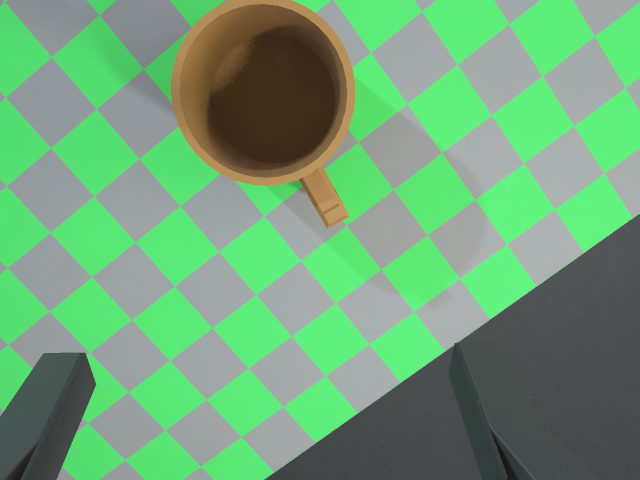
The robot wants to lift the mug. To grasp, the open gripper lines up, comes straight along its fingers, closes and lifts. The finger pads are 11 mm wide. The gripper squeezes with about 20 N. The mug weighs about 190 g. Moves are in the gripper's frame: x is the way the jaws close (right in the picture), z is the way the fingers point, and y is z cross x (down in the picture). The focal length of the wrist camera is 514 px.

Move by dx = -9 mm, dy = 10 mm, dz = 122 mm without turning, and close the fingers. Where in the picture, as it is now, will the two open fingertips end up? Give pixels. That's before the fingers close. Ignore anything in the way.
(168, 177) and (360, 174)

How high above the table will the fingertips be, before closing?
71 mm

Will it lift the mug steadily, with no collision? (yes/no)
no

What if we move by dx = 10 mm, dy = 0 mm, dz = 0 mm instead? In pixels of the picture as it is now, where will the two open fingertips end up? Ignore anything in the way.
(133, 367) and (491, 357)

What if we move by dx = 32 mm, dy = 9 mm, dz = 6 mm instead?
(233, 371) and (559, 362)
